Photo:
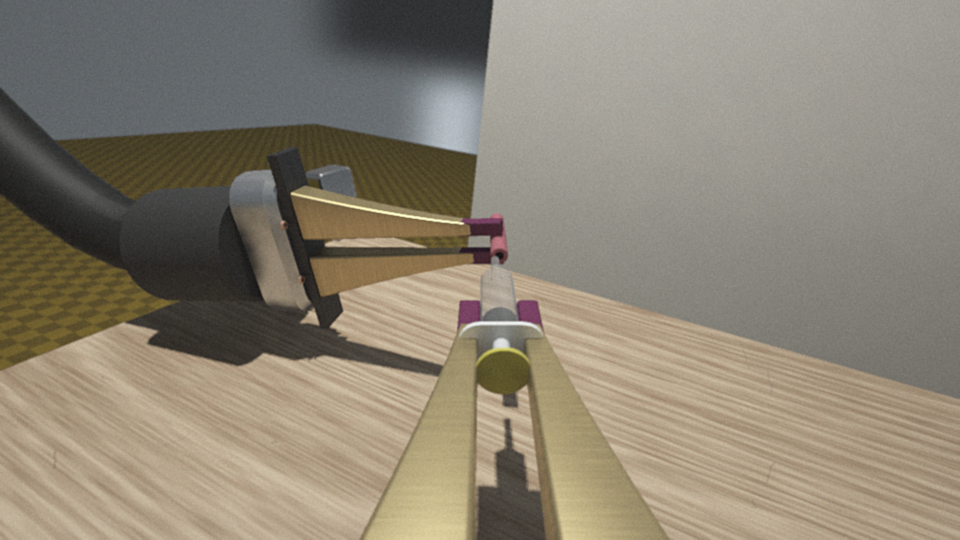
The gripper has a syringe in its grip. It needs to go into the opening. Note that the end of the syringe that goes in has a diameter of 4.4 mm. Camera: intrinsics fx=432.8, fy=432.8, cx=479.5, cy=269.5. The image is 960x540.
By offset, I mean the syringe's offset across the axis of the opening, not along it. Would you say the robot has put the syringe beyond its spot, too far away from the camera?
No
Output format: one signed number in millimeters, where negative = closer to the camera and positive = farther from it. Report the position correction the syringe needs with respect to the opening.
2.4
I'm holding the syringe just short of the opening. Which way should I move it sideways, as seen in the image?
Right.
